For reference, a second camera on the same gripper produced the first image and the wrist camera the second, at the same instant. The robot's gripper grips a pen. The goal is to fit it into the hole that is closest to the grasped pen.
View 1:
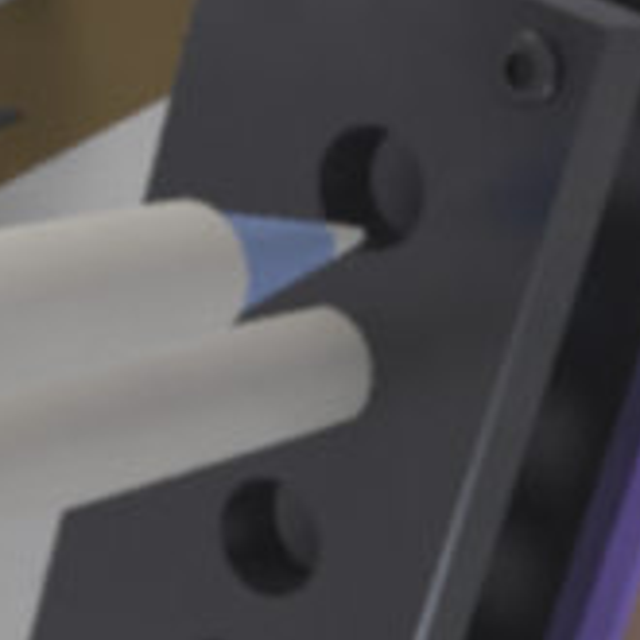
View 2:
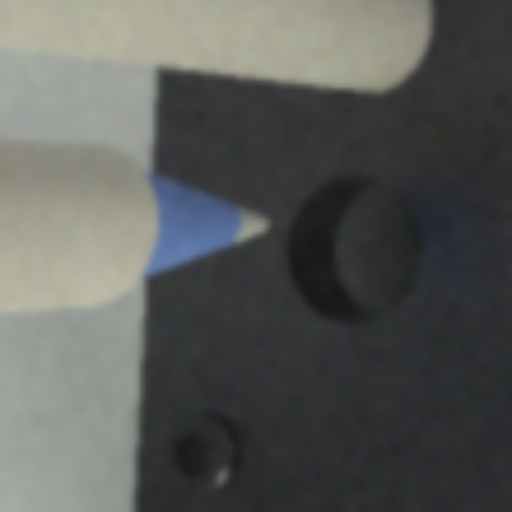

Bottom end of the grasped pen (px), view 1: (358, 235)
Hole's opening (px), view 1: (370, 188)
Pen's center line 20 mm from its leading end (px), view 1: (189, 271)
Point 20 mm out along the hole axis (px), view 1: (203, 212)
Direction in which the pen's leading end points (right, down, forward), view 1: [0.40, -0.12, 0.91]
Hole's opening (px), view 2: (354, 249)
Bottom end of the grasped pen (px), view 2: (261, 224)
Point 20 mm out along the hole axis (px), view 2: (208, 254)
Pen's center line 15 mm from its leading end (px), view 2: (135, 224)
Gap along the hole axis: 6.1 mm
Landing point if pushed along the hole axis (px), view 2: (303, 223)
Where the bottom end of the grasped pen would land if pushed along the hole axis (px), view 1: (404, 227)
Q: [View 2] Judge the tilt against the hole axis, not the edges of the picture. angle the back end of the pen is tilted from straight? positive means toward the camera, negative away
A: -2°
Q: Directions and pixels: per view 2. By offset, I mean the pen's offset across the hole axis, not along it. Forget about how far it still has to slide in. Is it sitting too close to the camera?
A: No
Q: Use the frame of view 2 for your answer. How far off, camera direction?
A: 3.8 mm too far from the camera.
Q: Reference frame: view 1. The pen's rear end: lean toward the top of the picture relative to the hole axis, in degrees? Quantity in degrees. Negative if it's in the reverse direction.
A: -1
